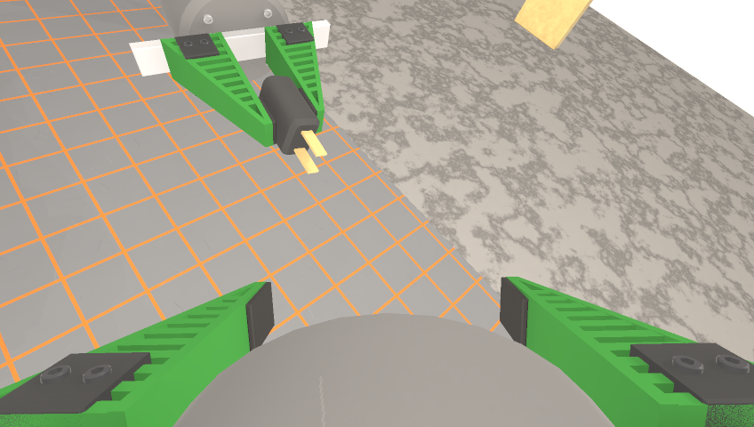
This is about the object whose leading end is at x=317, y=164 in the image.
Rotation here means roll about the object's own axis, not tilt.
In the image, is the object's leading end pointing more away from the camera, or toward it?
toward
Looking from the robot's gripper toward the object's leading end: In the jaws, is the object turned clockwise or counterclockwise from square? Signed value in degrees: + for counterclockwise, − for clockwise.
16
